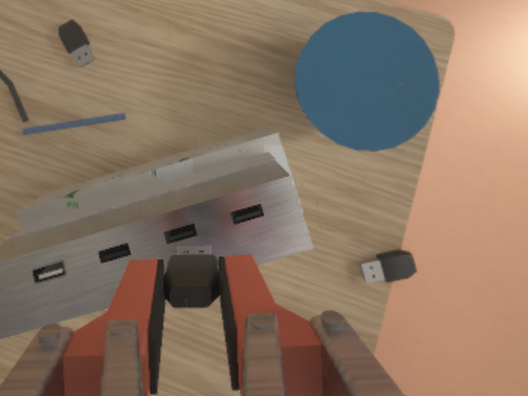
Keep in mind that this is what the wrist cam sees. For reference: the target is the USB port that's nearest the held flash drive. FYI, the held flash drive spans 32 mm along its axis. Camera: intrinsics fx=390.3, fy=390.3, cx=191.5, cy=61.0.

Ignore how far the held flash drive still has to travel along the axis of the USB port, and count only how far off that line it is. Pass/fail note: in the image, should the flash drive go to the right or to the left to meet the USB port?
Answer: To the left
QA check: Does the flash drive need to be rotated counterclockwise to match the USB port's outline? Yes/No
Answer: Yes
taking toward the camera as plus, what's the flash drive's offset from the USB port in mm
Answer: -1.5 mm
